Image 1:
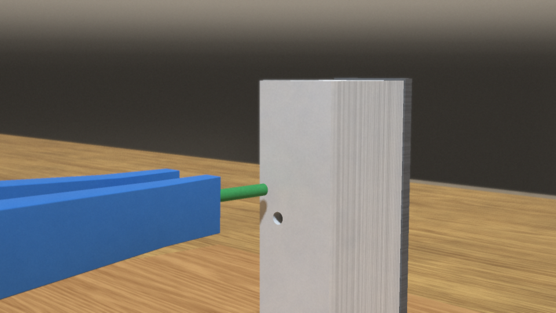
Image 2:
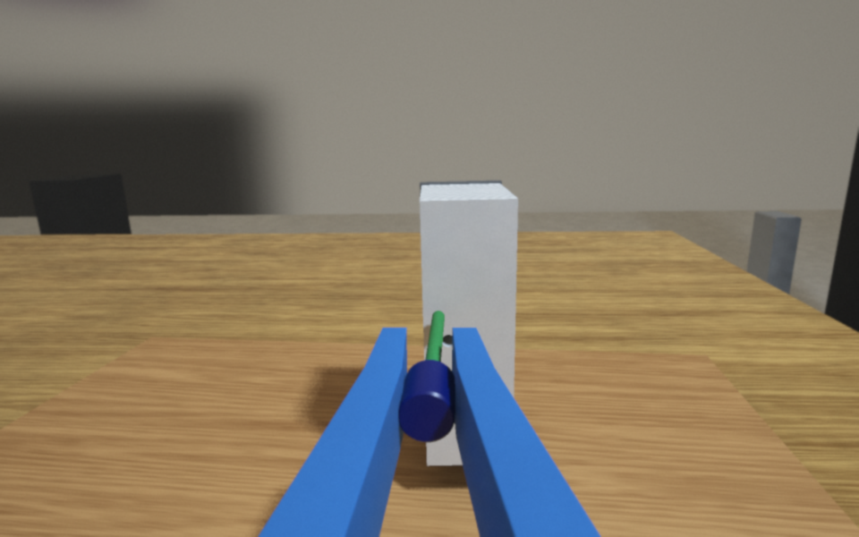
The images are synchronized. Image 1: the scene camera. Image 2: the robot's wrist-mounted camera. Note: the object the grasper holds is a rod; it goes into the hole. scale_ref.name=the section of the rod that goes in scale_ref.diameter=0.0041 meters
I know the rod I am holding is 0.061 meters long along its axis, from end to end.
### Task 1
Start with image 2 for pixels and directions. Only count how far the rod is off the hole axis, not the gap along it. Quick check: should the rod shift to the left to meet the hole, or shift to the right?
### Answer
It should shift to the right.
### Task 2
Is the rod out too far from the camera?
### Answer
No
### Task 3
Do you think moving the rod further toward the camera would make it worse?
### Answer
Yes
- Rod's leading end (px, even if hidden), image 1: (264, 189)
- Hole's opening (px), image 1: (277, 218)
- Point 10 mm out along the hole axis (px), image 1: (258, 222)
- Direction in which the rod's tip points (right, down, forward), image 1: [0.69, -0.07, 0.72]
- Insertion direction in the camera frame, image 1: [0.65, -0.08, 0.76]
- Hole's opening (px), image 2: (448, 340)
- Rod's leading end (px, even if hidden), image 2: (438, 316)
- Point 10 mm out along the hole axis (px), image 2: (449, 353)
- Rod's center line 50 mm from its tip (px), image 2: (429, 392)
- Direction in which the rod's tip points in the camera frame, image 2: [0.06, -0.26, 0.96]
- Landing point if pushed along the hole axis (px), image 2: (438, 312)
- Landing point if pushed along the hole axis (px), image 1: (270, 188)
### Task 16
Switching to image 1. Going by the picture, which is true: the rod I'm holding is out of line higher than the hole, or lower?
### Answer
higher
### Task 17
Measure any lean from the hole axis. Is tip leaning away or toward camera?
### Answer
toward
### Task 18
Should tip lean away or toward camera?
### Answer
away
